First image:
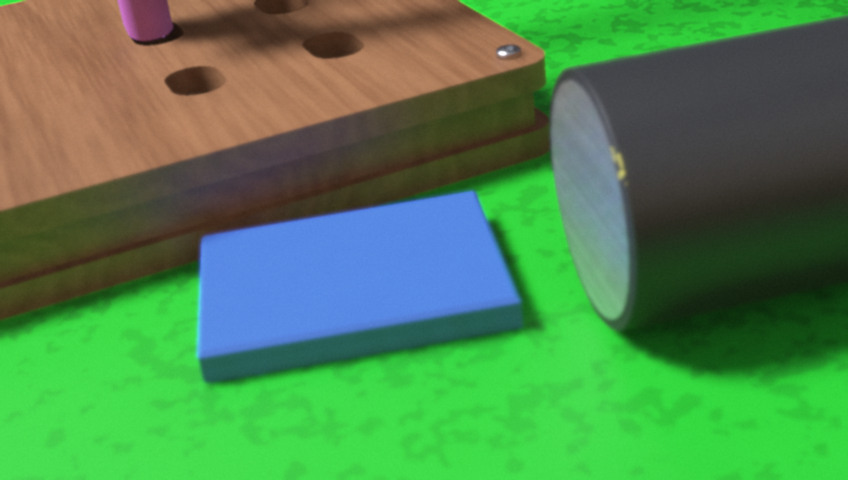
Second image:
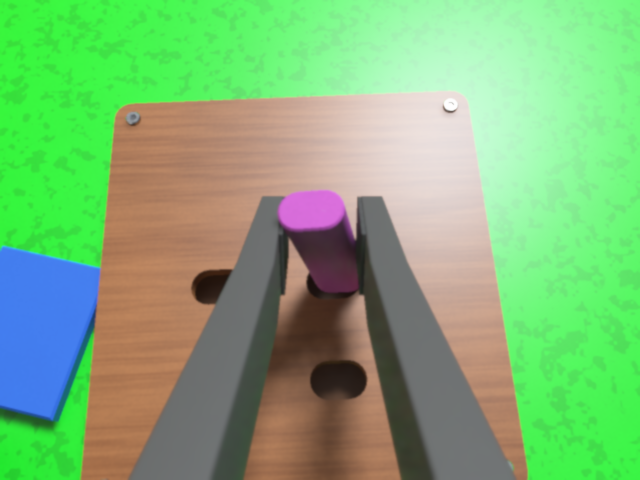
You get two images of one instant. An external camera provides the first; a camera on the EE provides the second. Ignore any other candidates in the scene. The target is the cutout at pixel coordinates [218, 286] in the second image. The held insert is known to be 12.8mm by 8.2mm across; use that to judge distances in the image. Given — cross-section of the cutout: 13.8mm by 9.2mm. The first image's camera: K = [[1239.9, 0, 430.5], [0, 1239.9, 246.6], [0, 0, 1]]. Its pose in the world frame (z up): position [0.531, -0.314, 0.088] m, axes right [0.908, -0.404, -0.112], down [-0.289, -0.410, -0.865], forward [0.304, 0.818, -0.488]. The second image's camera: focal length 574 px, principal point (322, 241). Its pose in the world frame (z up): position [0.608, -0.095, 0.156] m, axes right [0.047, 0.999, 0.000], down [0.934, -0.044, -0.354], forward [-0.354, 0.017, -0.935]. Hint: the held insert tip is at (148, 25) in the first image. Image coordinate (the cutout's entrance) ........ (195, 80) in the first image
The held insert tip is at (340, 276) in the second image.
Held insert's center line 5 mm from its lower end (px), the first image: (142, 1)
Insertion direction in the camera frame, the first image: [0.11, 0.87, 0.49]
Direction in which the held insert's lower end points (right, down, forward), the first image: [0.07, 0.78, 0.62]
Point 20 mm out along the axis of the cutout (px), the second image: (202, 260)
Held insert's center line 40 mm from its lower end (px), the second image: (311, 211)
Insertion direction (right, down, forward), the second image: [0.00, 0.35, 0.94]
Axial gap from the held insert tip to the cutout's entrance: 1 mm
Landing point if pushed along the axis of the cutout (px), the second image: (340, 278)
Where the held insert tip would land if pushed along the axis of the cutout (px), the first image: (149, 31)

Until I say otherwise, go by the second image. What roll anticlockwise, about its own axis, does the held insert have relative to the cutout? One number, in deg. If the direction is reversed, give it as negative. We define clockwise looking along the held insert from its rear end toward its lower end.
-2.7

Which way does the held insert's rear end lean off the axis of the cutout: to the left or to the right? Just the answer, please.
Left

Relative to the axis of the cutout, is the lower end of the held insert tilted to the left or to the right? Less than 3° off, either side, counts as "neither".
Right

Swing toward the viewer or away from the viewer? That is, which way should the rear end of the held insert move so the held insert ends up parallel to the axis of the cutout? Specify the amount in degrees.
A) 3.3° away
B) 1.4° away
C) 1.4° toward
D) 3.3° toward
D

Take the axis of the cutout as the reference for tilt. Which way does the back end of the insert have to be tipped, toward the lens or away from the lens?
Toward the lens

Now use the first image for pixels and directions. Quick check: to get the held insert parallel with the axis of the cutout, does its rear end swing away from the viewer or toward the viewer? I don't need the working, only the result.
Away
